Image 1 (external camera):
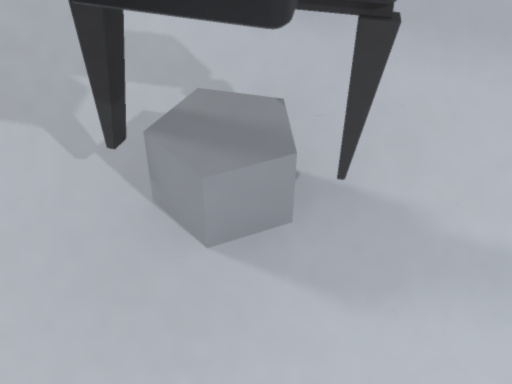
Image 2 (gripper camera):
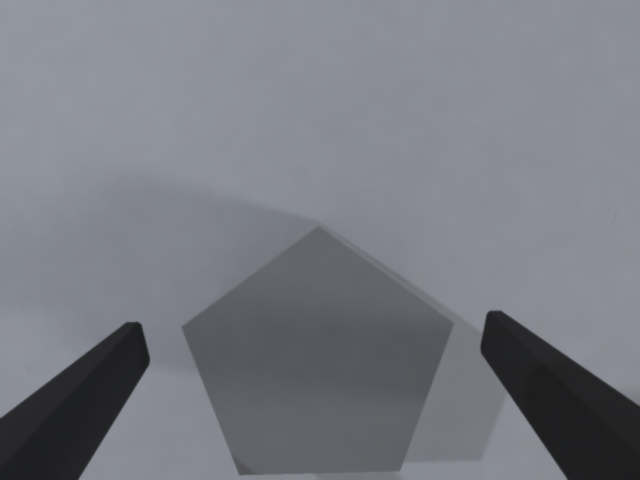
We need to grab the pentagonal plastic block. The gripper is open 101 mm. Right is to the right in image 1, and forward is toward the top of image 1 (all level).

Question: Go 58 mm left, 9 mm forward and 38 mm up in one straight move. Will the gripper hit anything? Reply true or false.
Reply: true
